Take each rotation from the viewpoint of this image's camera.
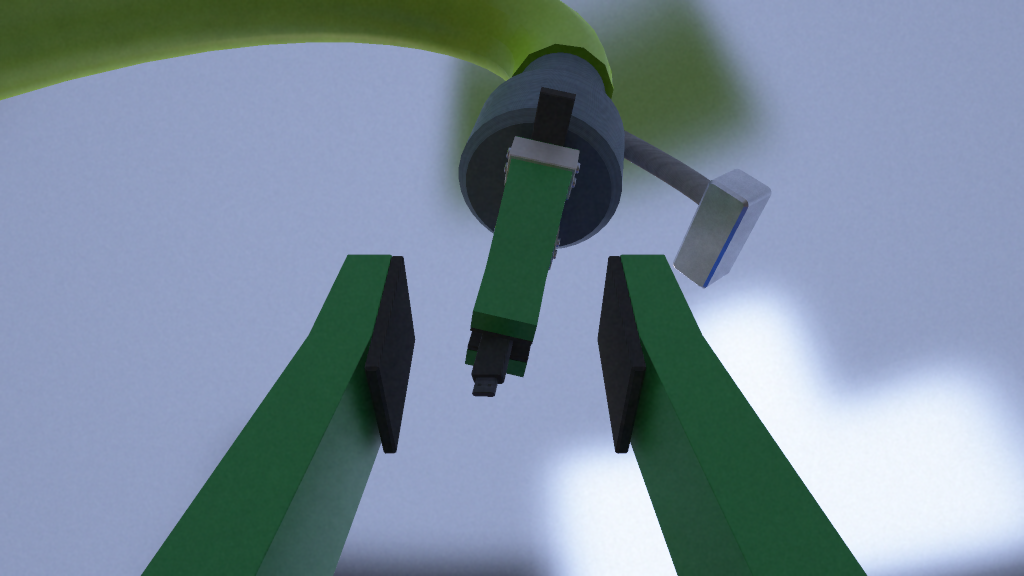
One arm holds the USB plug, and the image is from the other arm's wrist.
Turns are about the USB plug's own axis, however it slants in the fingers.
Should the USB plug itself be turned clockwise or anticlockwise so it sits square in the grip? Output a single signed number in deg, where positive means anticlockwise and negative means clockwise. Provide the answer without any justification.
-19
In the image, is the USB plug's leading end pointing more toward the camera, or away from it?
Toward
